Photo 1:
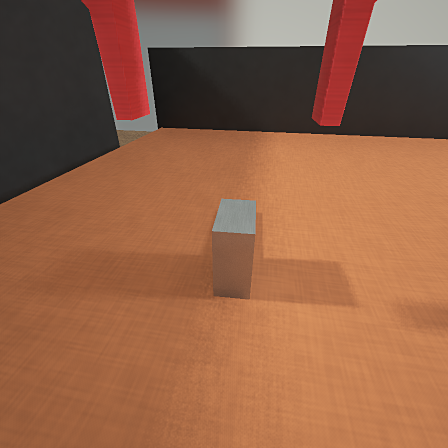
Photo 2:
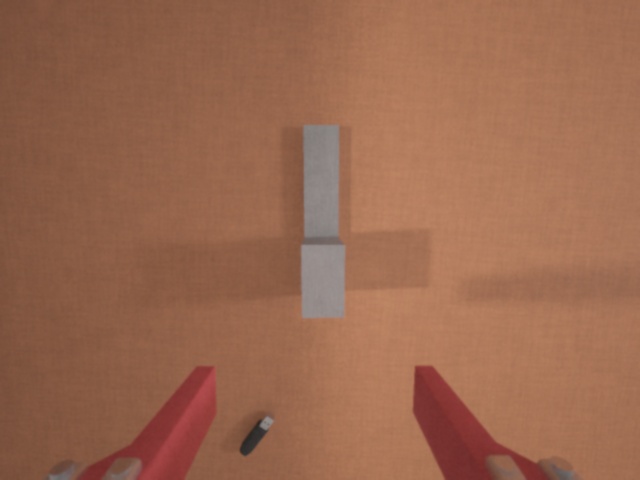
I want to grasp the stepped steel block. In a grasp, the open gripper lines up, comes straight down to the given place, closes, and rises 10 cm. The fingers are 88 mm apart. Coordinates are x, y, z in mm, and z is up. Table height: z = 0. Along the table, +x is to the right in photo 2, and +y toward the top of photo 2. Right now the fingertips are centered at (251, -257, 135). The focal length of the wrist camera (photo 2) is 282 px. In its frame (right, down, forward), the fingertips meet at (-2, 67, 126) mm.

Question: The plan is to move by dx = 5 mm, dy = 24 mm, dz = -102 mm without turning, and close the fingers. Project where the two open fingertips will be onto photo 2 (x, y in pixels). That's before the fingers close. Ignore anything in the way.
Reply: (266, 280) and (377, 280)

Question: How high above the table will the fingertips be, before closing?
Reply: 33 mm

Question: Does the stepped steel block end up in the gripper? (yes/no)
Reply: yes

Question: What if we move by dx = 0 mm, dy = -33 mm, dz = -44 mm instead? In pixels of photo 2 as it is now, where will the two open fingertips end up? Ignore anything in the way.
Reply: (243, 395) and (387, 395)

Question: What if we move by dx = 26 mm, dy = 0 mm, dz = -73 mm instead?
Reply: (290, 324) and (414, 324)

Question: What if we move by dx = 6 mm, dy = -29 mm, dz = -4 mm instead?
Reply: (233, 443) and (420, 442)

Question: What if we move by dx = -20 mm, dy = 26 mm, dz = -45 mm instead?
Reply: (207, 300) and (355, 300)

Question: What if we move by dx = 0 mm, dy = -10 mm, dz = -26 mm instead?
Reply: (233, 378) and (396, 377)

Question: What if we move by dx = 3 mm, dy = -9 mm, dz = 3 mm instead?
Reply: (220, 413) and (420, 412)

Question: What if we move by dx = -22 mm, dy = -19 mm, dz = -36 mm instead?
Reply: (201, 381) and (353, 380)
